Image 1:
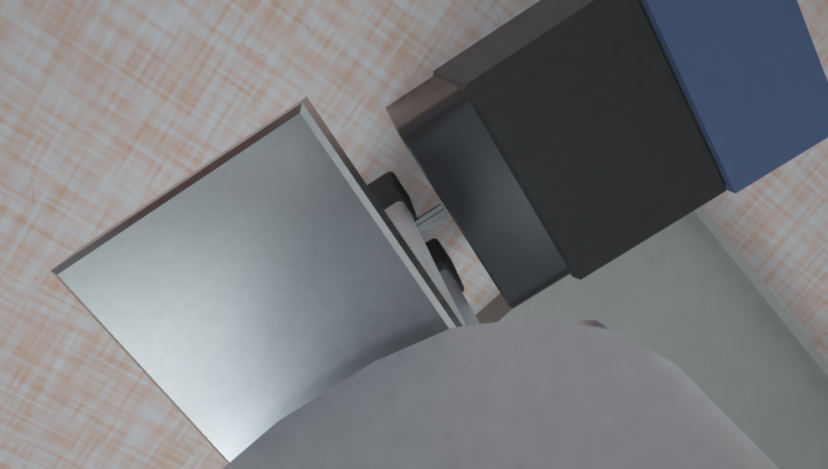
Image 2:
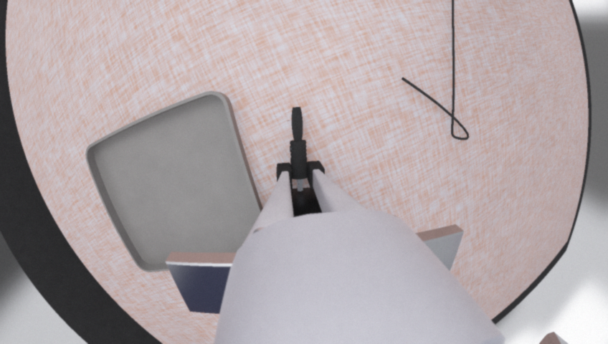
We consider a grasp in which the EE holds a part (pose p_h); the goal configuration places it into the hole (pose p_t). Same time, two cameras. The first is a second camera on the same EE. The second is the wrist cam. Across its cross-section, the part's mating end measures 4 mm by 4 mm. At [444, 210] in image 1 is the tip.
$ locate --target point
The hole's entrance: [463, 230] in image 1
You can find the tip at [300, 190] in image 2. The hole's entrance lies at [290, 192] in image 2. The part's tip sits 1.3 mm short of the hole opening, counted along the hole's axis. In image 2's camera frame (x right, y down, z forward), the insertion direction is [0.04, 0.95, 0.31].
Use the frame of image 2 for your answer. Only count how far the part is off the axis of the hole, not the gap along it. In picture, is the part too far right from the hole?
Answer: Yes

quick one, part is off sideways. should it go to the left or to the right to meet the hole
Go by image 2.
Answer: to the left

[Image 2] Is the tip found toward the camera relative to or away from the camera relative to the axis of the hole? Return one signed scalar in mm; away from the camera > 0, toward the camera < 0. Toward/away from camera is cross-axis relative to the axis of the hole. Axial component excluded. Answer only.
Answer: 0.3

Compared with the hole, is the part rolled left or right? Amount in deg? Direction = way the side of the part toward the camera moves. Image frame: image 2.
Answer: Hard to tell from this view: somewhere between 28° left and 14° right. A closer look or another angle would help.

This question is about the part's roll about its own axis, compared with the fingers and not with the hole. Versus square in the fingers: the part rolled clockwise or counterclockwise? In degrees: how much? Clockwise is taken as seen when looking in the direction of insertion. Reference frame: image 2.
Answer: Hard to tell from this view: somewhere between 20° clockwise and 21° counterclockwise. A closer look or another angle would help.

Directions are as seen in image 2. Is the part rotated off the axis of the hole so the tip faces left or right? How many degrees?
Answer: 0°
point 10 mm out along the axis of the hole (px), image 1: [432, 250]
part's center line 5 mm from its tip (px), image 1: [428, 220]
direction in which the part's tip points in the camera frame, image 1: [0.84, -0.53, -0.08]
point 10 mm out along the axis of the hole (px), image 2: [289, 180]
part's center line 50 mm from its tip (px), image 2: [297, 123]
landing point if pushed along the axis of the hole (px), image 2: [300, 191]
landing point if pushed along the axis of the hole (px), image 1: [448, 207]
